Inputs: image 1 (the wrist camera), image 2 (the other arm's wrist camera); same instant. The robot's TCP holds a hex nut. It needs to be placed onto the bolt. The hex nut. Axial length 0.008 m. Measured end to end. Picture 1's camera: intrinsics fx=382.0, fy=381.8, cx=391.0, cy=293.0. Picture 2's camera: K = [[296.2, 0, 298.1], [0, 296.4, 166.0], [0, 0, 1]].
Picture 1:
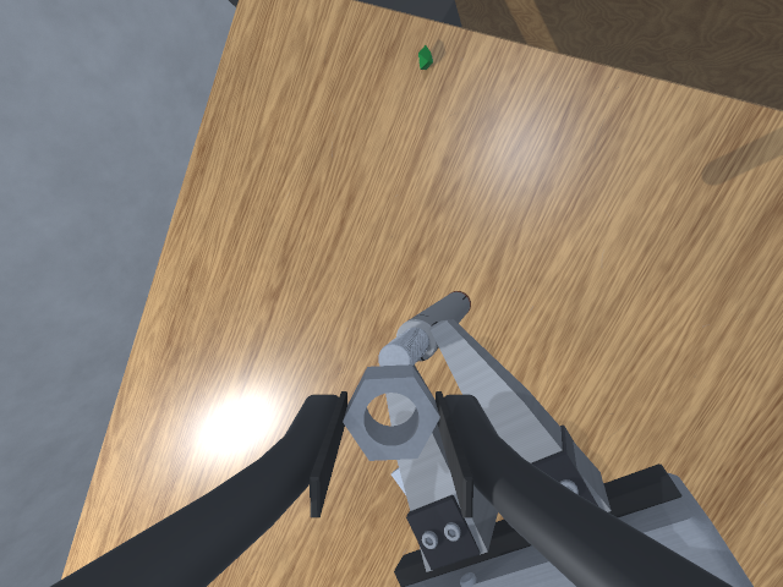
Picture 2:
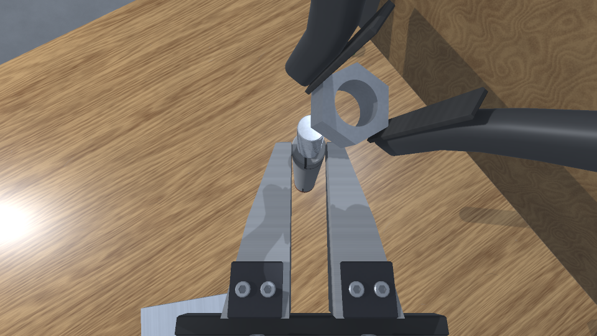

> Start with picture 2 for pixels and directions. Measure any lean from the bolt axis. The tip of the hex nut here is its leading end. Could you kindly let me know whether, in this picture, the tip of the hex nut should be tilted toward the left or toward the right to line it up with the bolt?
The tip should be tilted toward the right.
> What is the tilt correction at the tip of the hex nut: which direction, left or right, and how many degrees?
Right, 17°
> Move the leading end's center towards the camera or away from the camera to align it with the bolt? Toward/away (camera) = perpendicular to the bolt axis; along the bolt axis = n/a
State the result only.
Away
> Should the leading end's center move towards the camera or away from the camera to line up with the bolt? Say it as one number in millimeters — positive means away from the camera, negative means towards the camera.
3
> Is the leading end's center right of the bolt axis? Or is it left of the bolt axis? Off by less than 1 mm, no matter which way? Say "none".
Right
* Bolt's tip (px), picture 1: (394, 360)
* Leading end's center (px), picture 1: (391, 402)
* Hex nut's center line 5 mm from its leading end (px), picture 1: (391, 411)
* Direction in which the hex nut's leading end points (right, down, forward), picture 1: [0.00, -0.10, 0.99]
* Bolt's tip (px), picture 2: (311, 127)
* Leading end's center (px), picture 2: (341, 111)
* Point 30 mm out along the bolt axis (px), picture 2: (316, 85)
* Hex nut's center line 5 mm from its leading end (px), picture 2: (349, 106)
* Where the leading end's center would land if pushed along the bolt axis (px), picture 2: (330, 142)
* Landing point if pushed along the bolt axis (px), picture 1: (421, 366)
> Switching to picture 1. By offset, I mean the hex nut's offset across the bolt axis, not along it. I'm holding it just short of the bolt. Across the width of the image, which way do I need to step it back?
To the left.
